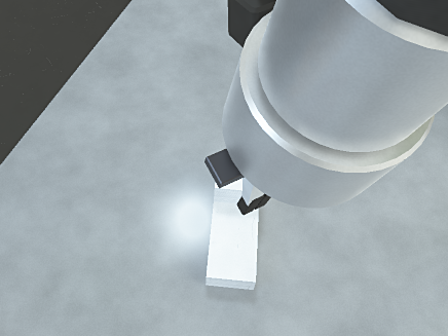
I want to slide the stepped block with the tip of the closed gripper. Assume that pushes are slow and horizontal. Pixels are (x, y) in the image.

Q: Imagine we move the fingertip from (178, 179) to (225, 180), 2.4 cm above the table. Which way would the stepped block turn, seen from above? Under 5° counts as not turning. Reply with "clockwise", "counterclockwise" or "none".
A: clockwise

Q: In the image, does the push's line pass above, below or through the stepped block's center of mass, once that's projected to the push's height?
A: Above it

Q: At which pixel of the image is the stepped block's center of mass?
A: (234, 218)

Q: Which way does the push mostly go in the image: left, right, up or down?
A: right
